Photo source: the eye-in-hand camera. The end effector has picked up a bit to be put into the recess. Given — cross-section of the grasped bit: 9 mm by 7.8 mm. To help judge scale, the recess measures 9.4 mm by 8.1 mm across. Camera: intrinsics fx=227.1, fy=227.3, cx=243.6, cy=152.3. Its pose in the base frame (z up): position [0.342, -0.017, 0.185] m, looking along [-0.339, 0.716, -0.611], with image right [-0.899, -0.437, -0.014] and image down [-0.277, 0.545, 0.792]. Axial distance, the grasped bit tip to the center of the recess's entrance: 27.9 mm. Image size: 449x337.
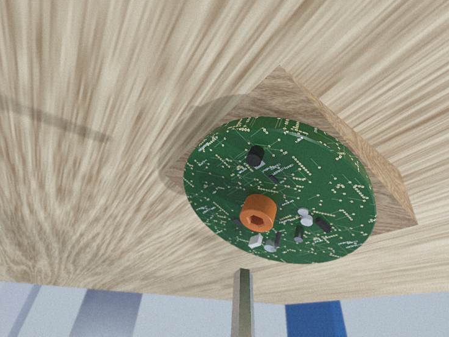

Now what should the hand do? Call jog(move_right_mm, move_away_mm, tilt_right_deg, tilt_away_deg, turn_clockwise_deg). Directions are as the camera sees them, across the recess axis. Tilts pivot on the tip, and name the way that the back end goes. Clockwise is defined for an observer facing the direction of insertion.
jog(-1.8, -2.6, -14, 21, 4)

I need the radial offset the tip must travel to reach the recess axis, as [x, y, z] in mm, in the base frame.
[2.4, -1.8, -1.1]

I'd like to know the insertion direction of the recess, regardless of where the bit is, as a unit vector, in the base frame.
[-0.36, 0.09, -0.93]

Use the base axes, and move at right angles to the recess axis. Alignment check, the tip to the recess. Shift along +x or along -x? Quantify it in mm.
2.4 mm +x

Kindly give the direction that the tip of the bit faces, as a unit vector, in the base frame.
[-0.23, 0.49, -0.84]

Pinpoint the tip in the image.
(243, 273)

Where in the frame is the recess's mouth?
(255, 221)

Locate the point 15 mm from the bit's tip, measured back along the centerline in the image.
(243, 304)

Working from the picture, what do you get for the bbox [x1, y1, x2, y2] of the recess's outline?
[248, 216, 263, 226]

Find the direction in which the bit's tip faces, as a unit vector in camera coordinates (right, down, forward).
[0.00, -0.34, 0.94]

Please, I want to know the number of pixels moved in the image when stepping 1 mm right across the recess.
1.8

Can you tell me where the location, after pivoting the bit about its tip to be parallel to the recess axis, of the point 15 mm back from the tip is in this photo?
(232, 308)

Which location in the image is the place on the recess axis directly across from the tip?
(240, 270)

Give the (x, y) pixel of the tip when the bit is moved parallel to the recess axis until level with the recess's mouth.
(258, 225)
